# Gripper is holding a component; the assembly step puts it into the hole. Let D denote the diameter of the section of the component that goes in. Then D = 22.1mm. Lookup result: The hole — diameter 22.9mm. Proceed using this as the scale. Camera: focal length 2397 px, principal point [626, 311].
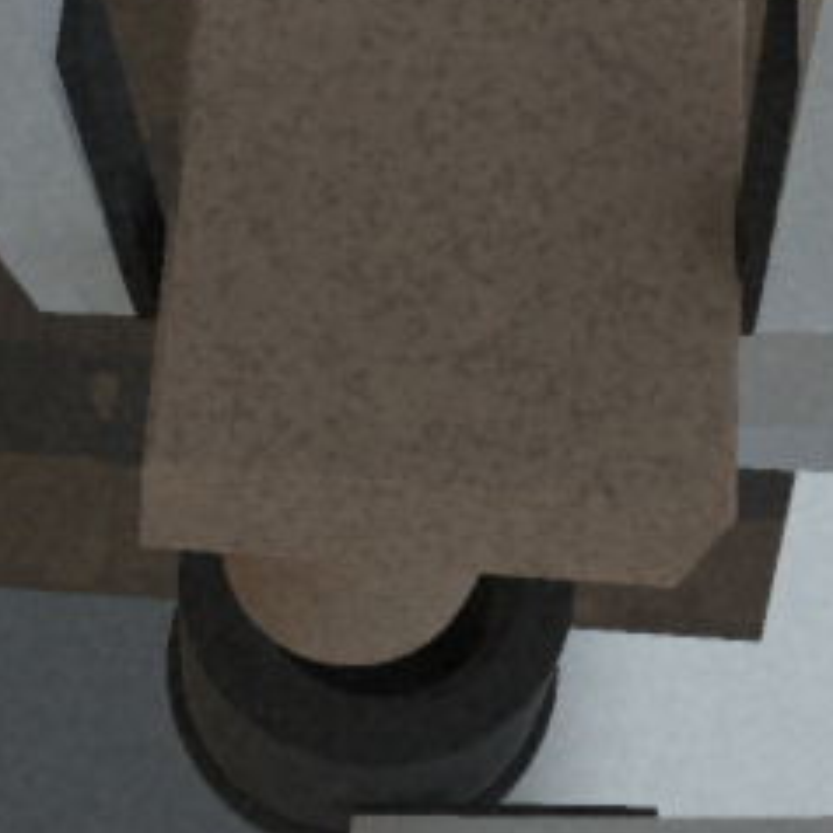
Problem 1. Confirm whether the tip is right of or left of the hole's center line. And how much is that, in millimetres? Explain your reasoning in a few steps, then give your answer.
Tip at [352, 537], hole at [380, 572]
Gap along the axis ≈ 17.6 mm
Pushed straight in, it lands at [342, 608]
Its miss has a component of 32.1 px left
Scale that way ≈ 10.88 px/mm
Offset = 32.1 / 10.88 = 3.0 mm
Final answer: left, 3.0 mm

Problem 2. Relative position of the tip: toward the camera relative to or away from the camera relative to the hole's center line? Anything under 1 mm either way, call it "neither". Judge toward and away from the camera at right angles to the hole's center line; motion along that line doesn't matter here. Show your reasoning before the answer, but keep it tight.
Tip at [352, 537], hole at [380, 572]
Gap along the axis ≈ 17.6 mm
Pushed straight in, it lands at [342, 608]
Its miss has a component of 40.8 px toward the camera
Scale that way ≈ 10.23 px/mm
Offset = 40.8 / 10.23 = 4.0 mm
Final answer: toward

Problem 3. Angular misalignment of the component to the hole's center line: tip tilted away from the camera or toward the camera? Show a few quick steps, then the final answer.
Tip at [352, 537]
50 mm back along its center line: [416, 349]
If it were straight, that would be at [391, 263]
The difference has a component of 78.8 px toward the camera
At about 13.34 px/mm, that's 78.8 / 13.34 = 5.9 mm
Its back end leans asin(5.9 / 50) = 7° that way, so its tip points away from the camera
Final answer: away

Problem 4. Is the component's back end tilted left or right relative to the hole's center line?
right

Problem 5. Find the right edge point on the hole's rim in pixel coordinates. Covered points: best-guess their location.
[501, 590]

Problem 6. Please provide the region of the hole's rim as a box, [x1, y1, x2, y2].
[255, 459, 502, 690]

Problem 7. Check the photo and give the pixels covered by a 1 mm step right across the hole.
10.8

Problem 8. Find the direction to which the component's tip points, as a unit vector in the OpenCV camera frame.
[-0.19, 0.34, 0.92]

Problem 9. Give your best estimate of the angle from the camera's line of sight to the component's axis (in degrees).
15 degrees

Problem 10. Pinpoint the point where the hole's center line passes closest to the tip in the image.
[393, 500]
